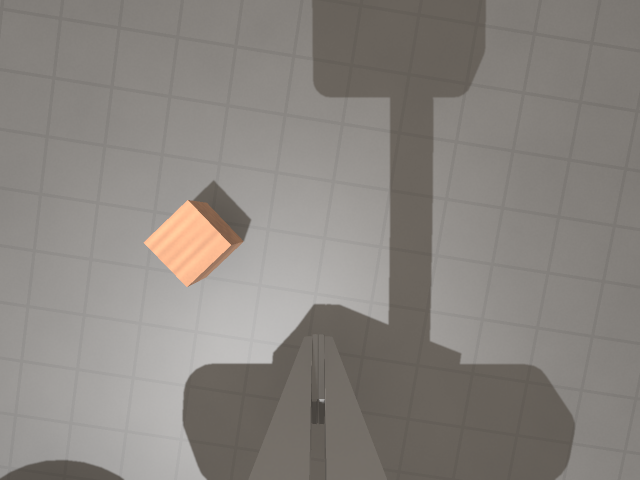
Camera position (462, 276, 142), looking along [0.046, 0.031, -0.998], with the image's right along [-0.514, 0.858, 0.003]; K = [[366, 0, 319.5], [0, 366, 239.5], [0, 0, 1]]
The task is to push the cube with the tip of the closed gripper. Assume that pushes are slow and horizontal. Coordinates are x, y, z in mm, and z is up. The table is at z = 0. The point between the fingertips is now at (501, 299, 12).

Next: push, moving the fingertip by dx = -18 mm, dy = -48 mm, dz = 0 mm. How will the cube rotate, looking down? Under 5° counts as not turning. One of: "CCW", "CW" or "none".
CCW

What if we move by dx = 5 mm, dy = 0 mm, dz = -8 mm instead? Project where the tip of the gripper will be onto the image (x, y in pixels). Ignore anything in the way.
(312, 349)

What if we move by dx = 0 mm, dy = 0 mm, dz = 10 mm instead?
(318, 357)
